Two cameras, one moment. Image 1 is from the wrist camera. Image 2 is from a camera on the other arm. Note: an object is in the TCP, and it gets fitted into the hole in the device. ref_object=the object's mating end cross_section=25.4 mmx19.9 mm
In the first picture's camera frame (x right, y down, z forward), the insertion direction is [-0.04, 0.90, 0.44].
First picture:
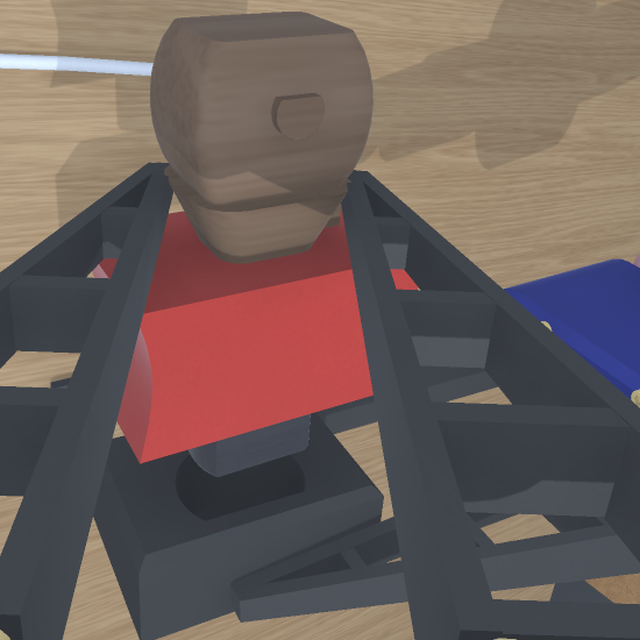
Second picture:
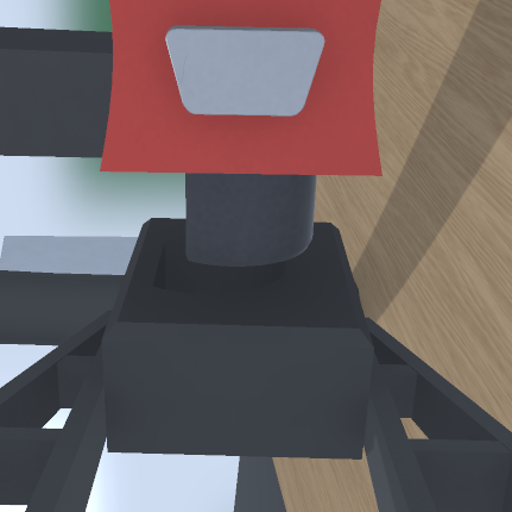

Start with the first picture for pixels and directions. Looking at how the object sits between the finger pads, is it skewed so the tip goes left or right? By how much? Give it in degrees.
0°
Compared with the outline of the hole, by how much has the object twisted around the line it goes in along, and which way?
Anticlockwise, 2°.
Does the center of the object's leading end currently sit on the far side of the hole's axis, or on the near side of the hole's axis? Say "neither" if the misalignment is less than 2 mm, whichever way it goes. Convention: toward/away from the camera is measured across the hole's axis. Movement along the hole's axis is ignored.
far side
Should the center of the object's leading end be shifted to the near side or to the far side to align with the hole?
near side
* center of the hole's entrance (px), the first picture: (240, 480)
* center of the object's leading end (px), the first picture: (247, 443)
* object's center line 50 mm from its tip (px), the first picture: (255, 225)
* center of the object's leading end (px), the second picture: (232, 239)
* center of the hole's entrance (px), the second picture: (206, 263)
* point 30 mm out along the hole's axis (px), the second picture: (208, 74)
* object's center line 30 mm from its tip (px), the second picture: (237, 39)
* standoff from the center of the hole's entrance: 0.53 cm
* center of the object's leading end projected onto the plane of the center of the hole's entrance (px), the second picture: (232, 270)
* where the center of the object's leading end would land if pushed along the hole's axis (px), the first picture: (246, 463)
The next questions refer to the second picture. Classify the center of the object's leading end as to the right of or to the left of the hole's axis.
right
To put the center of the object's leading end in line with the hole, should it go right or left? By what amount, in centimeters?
left, 0.42 cm
